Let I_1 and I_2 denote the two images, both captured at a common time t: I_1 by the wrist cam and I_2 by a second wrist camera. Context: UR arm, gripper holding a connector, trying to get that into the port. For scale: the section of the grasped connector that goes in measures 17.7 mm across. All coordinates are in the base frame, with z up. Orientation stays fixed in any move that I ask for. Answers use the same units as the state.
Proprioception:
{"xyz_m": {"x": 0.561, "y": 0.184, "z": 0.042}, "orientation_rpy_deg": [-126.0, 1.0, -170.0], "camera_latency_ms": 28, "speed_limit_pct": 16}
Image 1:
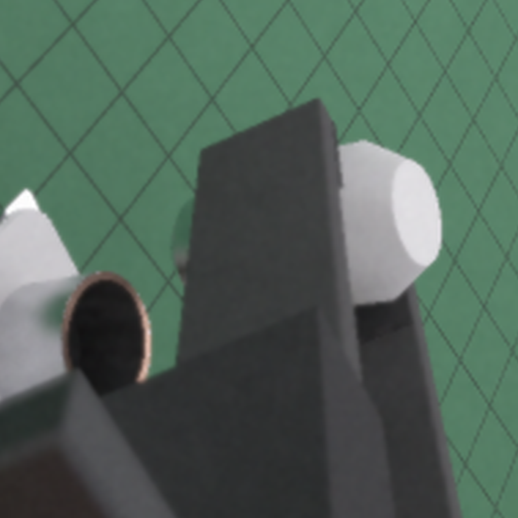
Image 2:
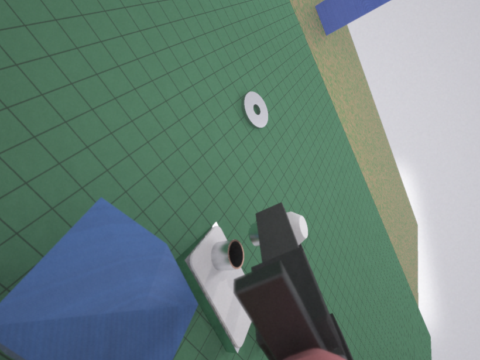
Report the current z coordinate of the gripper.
0.042

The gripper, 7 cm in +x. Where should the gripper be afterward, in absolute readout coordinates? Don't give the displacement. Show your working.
Now at {"x": 0.561, "y": 0.184, "z": 0.042}
Move by {"x": 0.070, "y": 0.000, "z": 0.000}
x: 0.561 + 0.070 = 0.631
y: 0.184 + 0.000 = 0.184
z: 0.042 + 0.000 = 0.042
Answer: {"x": 0.631, "y": 0.184, "z": 0.042}
